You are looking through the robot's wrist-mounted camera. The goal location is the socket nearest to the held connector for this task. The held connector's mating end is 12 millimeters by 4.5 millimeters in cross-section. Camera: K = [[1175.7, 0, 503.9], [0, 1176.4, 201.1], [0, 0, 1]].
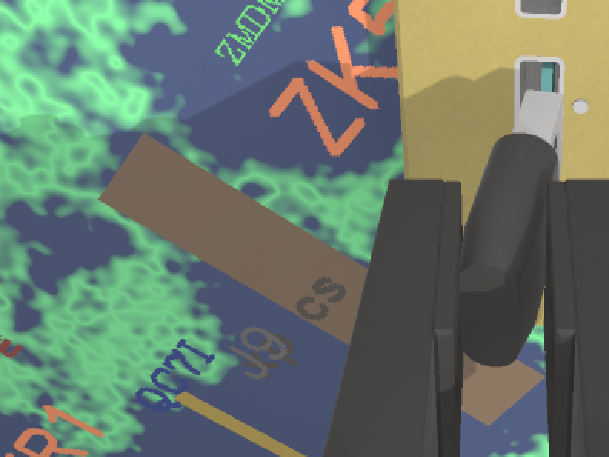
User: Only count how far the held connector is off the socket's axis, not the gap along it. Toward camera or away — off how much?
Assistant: 2.1 mm toward the camera.
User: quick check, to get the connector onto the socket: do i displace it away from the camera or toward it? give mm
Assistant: away from the camera, 2.1 mm
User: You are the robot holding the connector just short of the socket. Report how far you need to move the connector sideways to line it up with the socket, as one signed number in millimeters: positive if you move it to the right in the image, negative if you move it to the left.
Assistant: -1.0 mm
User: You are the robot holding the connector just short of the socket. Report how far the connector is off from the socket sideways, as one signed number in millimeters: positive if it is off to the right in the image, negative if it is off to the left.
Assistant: +1.0 mm
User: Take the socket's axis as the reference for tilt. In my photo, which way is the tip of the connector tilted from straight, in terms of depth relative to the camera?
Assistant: Toward the camera
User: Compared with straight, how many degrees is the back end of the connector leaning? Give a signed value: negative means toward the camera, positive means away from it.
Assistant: +3.6°
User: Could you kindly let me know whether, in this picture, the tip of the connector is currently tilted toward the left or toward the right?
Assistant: The tip is tilted toward the right.
